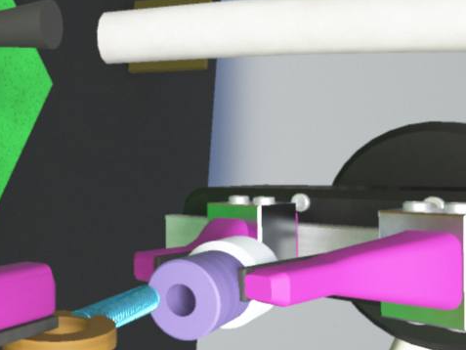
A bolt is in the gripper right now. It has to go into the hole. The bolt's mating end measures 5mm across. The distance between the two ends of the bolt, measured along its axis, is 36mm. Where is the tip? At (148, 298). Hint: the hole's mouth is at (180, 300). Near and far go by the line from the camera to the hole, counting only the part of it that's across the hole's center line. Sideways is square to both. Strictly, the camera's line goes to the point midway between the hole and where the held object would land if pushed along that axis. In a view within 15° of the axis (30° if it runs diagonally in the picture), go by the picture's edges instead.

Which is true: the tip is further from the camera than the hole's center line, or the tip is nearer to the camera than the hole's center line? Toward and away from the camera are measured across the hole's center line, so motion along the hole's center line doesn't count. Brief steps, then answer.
Tip at (148, 298), hole at (180, 300)
Gap along the axis ≈ 0.2 mm
Pushed straight in, it lands at (148, 298)
Its miss has a component of 29.0 px further from the camera
Scale that way ≈ 4.87 px/mm
Offset = 29.0 / 4.87 = 6.0 mm
Answer: Further

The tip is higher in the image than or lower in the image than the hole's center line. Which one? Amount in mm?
Higher, 2.3 mm

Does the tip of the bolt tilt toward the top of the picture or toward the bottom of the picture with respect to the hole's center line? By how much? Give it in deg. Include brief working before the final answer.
Tip at (148, 298)
30 mm back along its center line: (47, 339)
If it were straight, that would be at (46, 334)
The difference has a component of 5.2 px toward the bottom of the picture
At about 7.17 px/mm, that's 5.2 / 7.17 = 0.7 mm
Its tail end leans asin(0.7 / 30) = 1° that way, so its tip points toward the top of the picture
Answer: Up, 1°
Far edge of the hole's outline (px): (167, 305)
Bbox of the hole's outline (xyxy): [166, 283, 195, 316]
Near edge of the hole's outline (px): (194, 295)
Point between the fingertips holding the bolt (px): (43, 335)
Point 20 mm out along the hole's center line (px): (121, 323)
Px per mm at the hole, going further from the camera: 5.0
